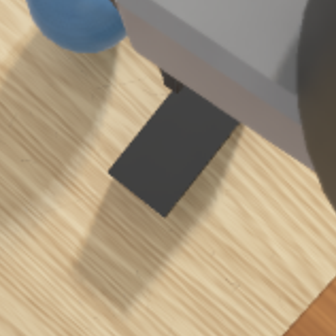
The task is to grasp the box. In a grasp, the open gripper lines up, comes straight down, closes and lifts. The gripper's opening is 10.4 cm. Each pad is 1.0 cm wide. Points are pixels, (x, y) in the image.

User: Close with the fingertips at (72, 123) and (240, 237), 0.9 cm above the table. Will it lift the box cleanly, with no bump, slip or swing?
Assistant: Yes
